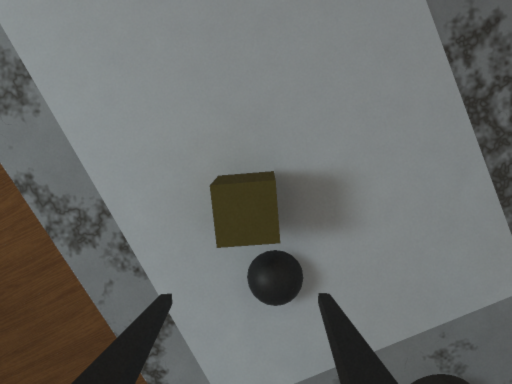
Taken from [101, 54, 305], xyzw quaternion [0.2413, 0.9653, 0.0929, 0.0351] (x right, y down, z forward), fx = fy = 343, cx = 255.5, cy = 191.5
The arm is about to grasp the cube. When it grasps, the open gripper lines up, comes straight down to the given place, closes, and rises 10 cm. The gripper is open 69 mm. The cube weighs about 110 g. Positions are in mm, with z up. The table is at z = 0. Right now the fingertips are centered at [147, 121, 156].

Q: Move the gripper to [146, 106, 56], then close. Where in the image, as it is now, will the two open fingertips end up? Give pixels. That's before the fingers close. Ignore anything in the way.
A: [198, 214] and [290, 213]

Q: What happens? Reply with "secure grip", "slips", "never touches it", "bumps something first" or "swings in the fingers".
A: never touches it
